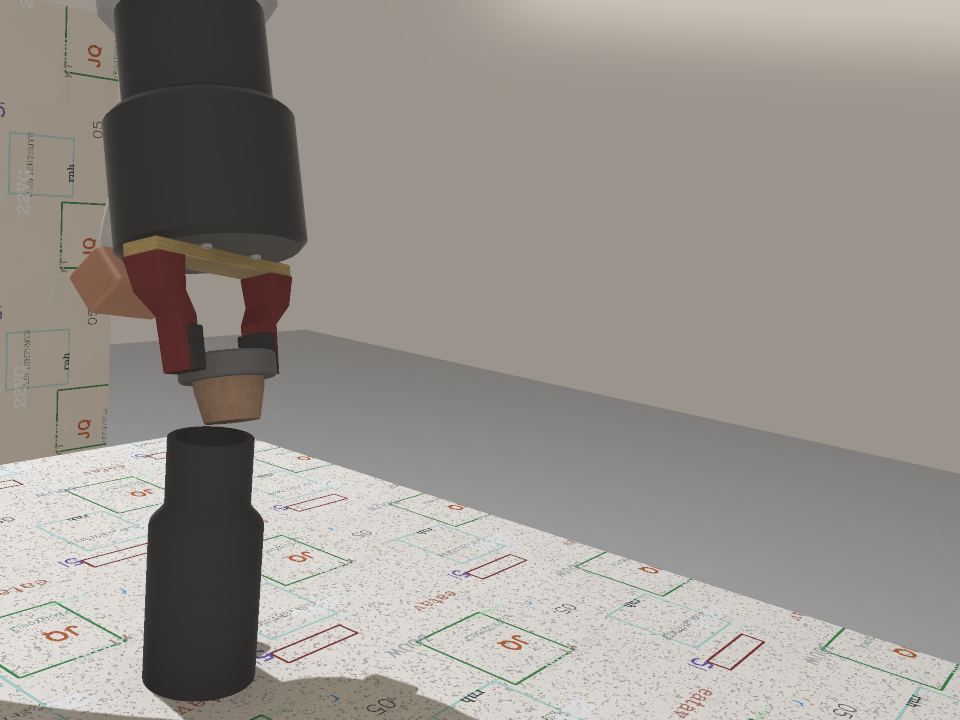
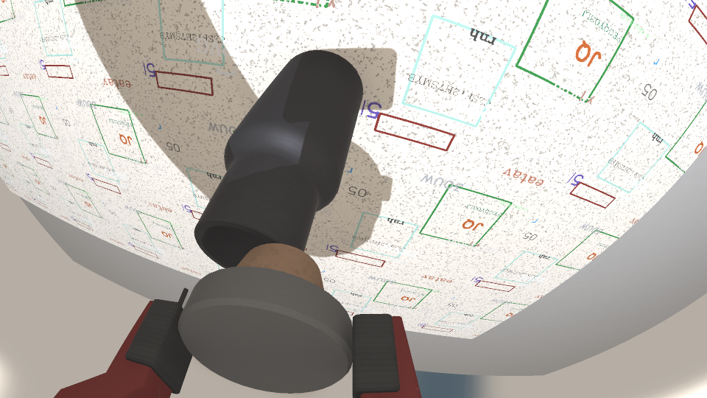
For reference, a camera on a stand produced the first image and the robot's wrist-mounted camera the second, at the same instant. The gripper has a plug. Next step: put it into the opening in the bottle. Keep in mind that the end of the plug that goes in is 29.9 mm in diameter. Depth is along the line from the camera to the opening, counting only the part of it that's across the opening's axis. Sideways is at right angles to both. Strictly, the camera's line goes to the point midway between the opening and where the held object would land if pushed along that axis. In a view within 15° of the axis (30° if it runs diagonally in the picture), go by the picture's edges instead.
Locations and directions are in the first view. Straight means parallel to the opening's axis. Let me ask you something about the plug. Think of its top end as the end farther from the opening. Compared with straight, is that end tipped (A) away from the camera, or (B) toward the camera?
A
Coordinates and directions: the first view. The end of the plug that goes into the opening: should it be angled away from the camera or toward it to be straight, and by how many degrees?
Away from the camera, 17.8°
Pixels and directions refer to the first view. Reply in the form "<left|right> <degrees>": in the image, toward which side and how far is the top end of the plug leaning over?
left 8.2
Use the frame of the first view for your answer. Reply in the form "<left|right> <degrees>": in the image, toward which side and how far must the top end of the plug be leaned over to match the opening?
right 8.2
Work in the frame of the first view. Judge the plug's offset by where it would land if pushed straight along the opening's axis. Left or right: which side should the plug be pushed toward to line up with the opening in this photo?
left
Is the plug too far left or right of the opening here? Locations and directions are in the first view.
right
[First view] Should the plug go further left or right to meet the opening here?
left
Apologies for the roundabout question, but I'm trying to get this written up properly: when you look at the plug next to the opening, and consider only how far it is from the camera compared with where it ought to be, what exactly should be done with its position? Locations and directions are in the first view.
Move it closer to the camera
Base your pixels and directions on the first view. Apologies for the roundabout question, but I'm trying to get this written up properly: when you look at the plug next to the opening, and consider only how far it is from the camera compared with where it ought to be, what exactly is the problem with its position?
It's too far from the camera
